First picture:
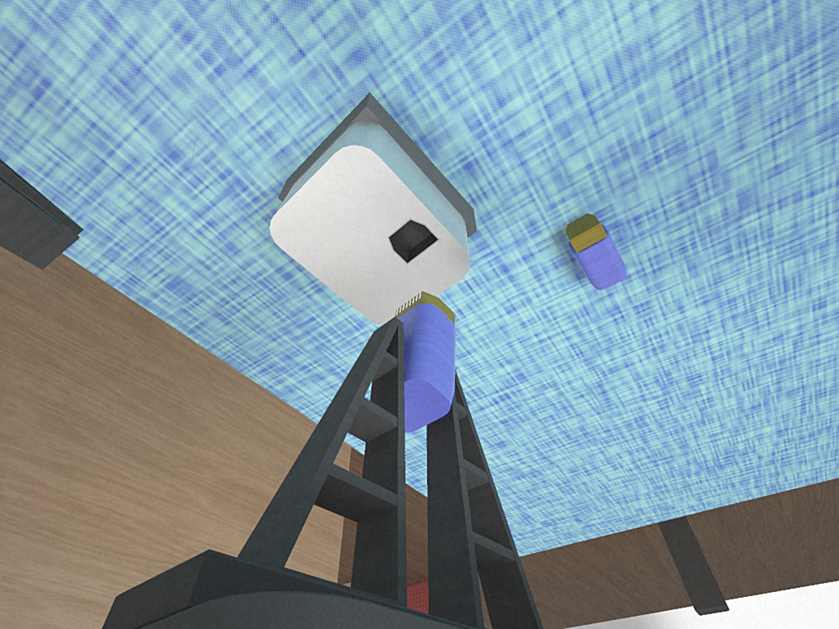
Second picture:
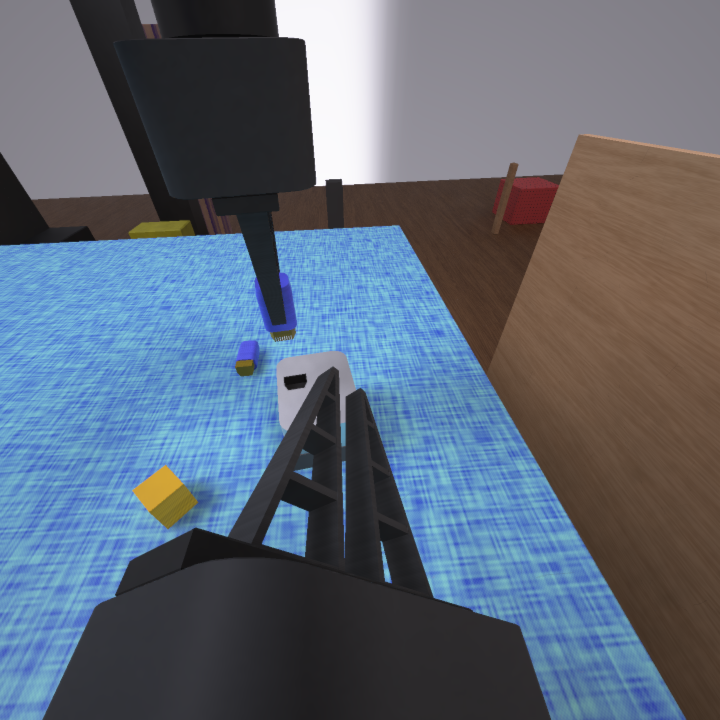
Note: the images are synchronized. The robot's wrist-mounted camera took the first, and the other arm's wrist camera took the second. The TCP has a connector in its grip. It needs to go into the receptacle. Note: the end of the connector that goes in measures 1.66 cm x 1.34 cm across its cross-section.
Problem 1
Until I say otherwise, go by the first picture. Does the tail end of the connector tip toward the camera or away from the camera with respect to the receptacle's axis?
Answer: toward

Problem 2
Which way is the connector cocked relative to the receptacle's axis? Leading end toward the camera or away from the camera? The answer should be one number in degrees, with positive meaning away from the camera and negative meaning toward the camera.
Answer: 3.7

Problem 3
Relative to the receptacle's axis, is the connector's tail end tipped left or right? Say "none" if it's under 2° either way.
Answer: left

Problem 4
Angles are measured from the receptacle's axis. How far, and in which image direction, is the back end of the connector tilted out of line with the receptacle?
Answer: 3.3° to the left

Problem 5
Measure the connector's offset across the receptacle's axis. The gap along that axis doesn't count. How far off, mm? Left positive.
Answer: -5.6 mm

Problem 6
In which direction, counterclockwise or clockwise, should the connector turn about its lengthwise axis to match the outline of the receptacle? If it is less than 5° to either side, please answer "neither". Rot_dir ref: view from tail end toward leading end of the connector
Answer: neither

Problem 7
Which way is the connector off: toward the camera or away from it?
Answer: Away from the camera, 3.1 mm.

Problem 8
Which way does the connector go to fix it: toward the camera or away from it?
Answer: Toward the camera, 3.1 mm.
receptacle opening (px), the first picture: [411, 240]
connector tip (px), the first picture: [422, 313]
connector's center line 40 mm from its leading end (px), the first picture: [411, 401]
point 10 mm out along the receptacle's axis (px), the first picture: [410, 253]
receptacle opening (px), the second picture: [295, 382]
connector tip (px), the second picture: [283, 333]
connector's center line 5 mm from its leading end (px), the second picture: [282, 328]
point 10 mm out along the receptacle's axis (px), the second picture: [293, 373]
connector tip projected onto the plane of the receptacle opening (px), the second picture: [292, 376]
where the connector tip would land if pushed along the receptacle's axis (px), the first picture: [424, 247]

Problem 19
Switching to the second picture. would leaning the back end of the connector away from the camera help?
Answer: yes

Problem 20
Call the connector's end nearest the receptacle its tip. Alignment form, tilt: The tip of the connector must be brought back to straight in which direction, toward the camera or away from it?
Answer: The tip must be brought back 4.9° toward the camera.
